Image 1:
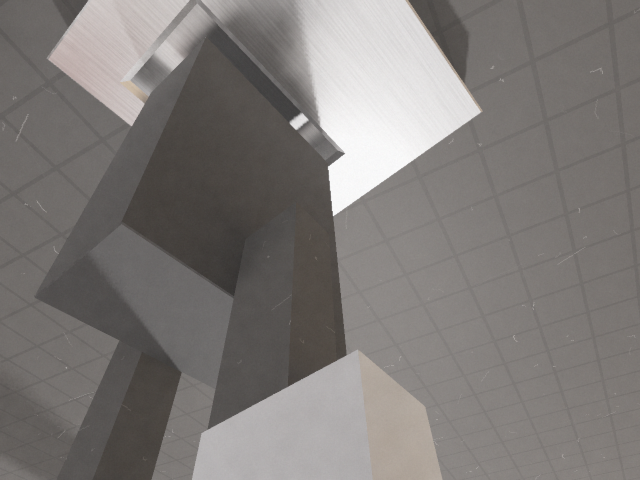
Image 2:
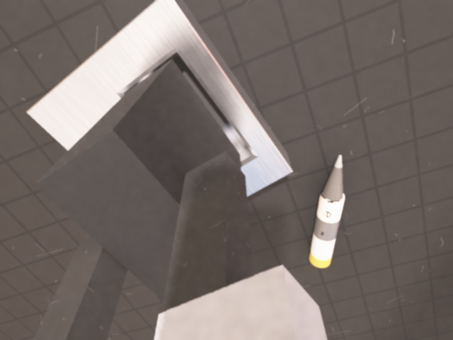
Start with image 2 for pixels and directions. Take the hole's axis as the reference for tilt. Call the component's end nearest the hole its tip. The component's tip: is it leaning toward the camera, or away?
away

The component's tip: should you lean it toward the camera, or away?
toward

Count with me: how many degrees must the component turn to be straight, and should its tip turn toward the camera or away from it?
2.2 degrees, toward the camera.

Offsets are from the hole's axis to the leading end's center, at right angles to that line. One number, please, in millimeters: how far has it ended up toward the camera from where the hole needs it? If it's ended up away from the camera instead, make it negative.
+2.0 mm

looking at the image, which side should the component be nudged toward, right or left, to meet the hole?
right

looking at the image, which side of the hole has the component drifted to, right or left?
left
